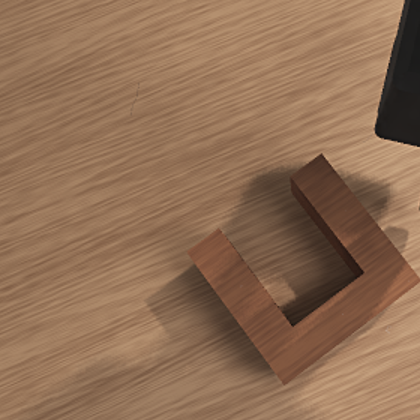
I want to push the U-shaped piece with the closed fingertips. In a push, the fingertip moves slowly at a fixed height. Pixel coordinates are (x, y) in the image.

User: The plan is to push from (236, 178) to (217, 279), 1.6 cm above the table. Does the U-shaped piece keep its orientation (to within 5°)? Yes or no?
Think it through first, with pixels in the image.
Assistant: In the image, it goes mostly down.
The center of mass is at (311, 279).
The push's line passes left of the center of mass.
Pushing down, left of the center of mass, turns it counterclockwise.
Answer: No
